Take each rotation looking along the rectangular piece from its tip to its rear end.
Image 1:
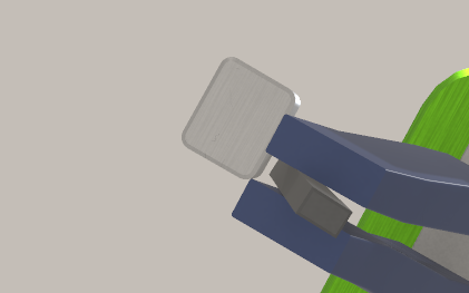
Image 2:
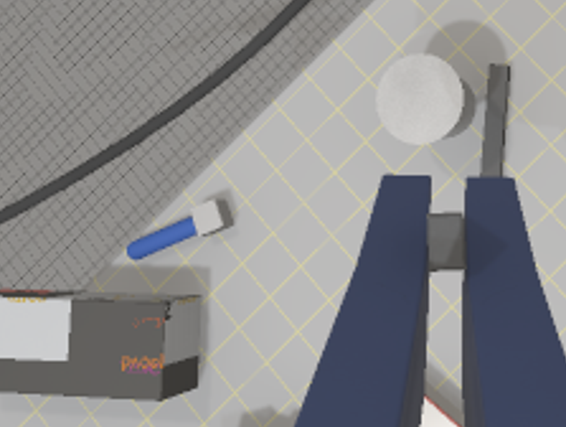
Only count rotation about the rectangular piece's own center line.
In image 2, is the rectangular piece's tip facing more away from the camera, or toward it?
Away

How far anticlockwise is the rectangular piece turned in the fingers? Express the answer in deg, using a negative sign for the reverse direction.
-4

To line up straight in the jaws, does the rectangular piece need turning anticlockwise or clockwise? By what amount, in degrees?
Anticlockwise, 4°
